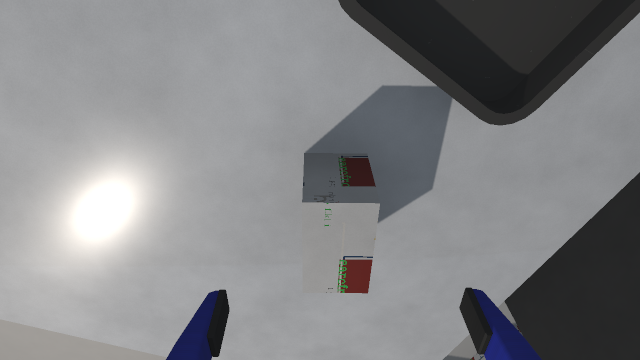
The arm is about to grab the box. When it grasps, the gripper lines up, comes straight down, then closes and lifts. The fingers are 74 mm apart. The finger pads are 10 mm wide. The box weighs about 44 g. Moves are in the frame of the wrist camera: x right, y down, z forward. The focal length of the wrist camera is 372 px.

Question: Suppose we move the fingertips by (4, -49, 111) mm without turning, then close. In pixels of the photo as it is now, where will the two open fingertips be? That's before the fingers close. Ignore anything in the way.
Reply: (279, 161) and (399, 161)

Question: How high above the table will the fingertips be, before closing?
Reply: 22 mm

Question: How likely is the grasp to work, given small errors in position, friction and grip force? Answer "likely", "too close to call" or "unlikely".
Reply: unlikely

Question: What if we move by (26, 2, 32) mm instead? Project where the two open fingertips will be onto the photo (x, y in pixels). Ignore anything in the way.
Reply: (312, 277) and (495, 276)

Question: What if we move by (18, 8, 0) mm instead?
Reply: (284, 324) and (516, 322)

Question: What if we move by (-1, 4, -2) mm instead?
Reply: (224, 314) and (461, 312)

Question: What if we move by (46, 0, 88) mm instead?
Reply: (350, 247) and (483, 247)

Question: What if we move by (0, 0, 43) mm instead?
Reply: (252, 267) and (423, 266)

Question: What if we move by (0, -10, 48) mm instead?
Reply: (254, 241) and (420, 240)
